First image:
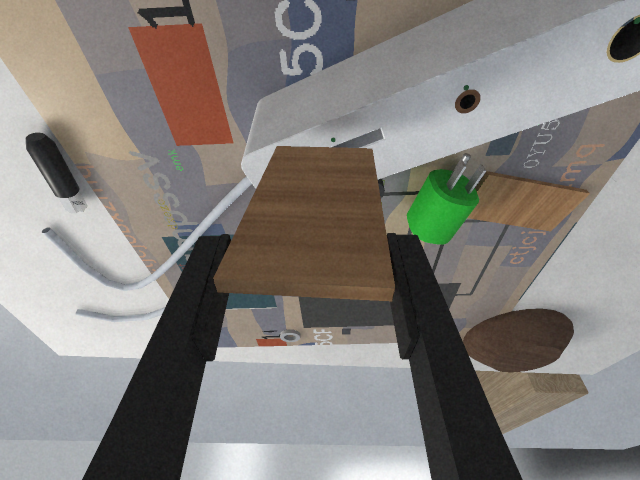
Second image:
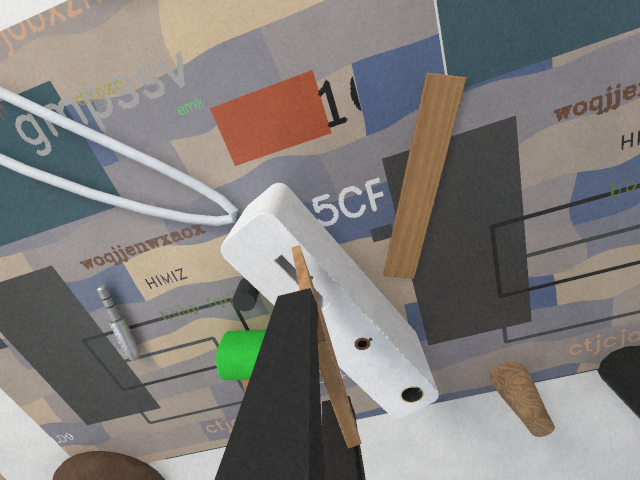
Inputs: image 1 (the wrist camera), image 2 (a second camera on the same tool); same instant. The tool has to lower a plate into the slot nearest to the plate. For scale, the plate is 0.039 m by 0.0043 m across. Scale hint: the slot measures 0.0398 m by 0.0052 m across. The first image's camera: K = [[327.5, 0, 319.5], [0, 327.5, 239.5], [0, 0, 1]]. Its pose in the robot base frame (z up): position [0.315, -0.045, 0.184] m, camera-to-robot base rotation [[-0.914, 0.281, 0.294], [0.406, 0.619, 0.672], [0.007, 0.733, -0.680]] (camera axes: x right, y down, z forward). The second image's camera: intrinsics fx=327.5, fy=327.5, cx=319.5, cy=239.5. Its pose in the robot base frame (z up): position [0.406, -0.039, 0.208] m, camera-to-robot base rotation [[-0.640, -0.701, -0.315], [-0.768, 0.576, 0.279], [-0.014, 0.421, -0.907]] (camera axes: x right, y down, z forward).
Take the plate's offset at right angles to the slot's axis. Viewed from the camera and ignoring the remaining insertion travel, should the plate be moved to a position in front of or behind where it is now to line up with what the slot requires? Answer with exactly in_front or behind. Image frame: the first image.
behind

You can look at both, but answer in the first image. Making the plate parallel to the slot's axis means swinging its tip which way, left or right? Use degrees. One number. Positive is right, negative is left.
-3

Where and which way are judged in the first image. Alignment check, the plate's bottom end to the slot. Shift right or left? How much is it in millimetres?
6 mm right

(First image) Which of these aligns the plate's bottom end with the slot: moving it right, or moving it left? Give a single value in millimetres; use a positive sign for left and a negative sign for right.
-6

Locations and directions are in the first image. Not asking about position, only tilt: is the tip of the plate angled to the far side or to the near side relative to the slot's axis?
far side

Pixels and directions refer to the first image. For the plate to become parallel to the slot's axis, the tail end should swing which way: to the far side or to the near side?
far side

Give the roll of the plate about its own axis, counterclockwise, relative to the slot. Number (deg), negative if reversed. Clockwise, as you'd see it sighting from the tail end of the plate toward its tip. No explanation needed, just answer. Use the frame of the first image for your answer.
-23

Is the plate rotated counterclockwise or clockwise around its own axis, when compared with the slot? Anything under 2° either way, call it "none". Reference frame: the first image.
clockwise

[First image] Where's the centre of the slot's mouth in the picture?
[338, 150]

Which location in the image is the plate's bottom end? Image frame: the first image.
[324, 152]

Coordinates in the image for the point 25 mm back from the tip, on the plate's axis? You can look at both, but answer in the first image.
[320, 178]

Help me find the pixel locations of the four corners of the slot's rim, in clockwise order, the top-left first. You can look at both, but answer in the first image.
[295, 161], [380, 128], [383, 139], [300, 170]

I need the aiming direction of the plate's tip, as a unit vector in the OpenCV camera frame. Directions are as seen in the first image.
[0.07, -0.59, 0.80]

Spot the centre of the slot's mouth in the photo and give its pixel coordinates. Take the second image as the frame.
[302, 283]

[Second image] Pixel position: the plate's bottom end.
[307, 280]

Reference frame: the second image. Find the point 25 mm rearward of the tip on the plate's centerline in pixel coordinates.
[313, 304]

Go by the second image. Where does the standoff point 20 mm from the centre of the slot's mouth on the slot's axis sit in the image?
[300, 305]

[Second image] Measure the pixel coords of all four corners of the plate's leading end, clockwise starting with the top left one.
[291, 247], [299, 244], [322, 310], [314, 313]

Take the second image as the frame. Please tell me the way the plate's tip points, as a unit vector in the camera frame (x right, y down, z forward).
[-0.14, -0.30, 0.94]

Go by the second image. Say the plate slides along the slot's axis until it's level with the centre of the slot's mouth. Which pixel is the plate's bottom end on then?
[308, 271]

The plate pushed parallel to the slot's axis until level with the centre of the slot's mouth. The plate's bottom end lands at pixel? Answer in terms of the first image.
[323, 141]
